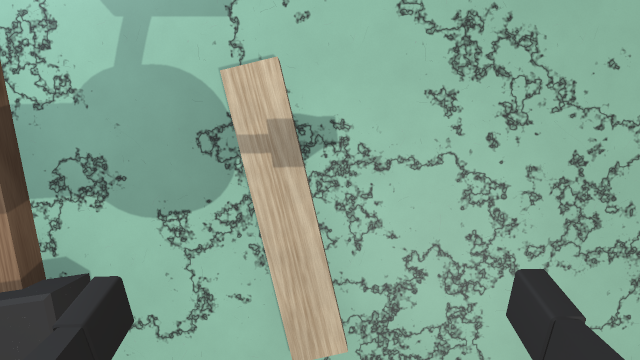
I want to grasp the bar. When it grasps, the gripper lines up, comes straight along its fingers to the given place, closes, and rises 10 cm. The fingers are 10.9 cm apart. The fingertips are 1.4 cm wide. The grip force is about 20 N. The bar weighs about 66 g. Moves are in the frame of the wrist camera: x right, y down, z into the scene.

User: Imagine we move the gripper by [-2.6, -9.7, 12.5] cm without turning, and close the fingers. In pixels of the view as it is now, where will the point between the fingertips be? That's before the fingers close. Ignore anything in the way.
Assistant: [276, 76]

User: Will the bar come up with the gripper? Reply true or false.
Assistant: false
